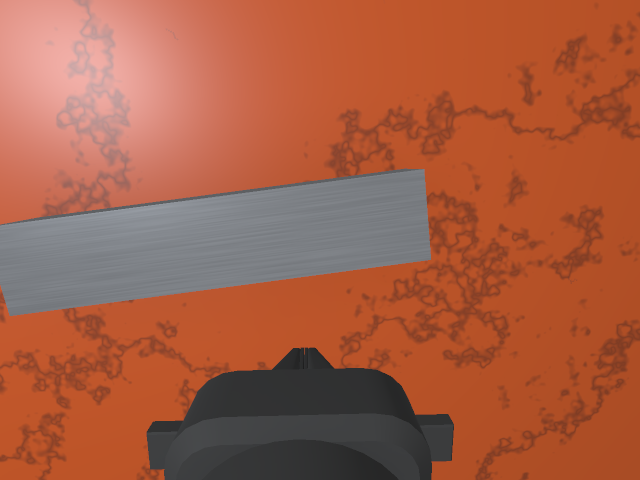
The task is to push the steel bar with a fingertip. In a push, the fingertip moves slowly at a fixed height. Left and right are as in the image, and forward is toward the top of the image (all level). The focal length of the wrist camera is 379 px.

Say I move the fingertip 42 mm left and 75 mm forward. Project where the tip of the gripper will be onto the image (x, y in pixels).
(199, 188)

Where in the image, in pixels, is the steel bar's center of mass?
(221, 237)

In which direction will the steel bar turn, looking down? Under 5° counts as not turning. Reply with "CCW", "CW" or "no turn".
CCW

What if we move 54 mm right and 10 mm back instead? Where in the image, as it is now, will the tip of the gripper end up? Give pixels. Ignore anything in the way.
(423, 378)
